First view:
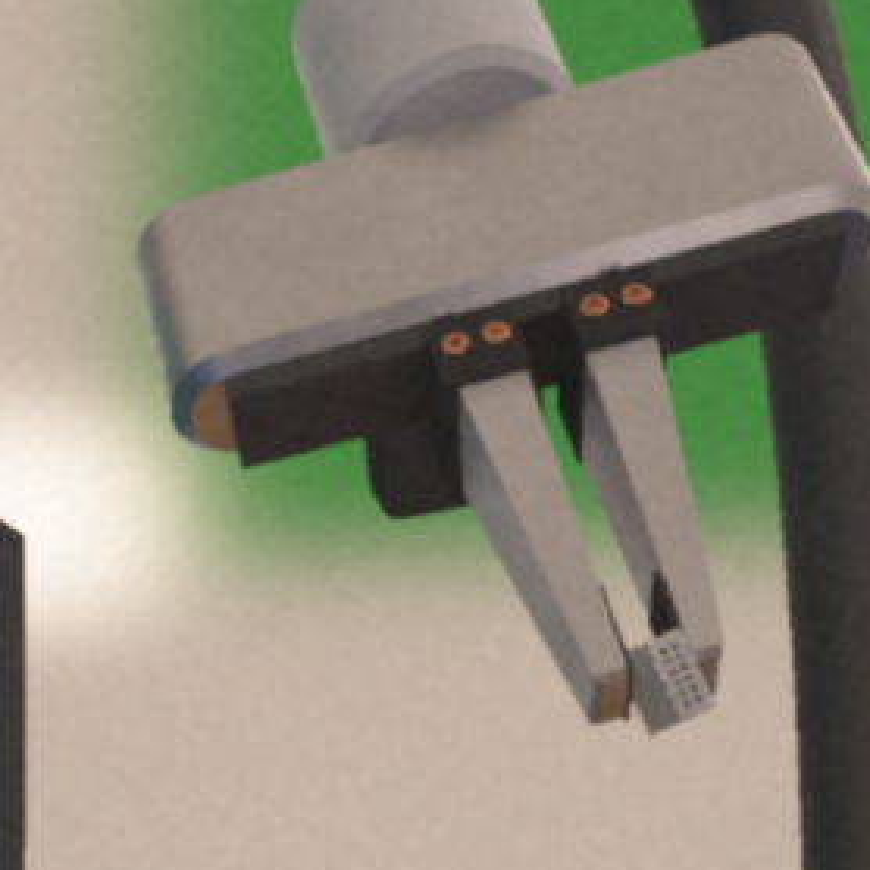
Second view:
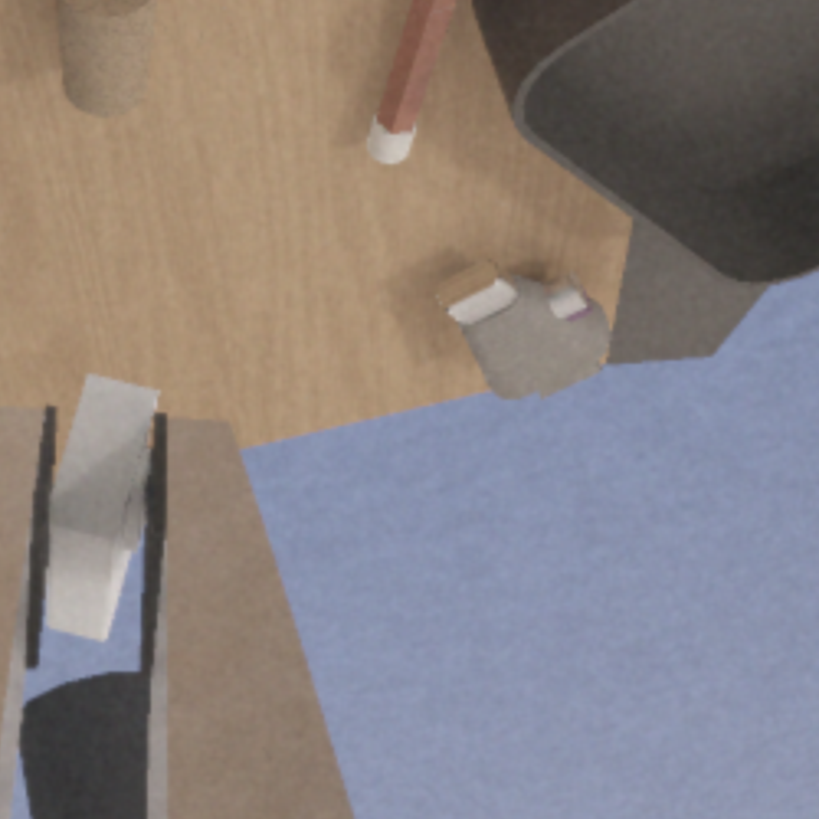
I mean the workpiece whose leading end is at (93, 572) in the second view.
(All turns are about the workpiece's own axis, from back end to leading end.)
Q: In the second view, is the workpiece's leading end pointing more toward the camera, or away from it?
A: away
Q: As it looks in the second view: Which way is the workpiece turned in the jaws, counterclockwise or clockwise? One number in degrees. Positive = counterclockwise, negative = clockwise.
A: -11
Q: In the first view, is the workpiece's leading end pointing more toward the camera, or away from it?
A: toward
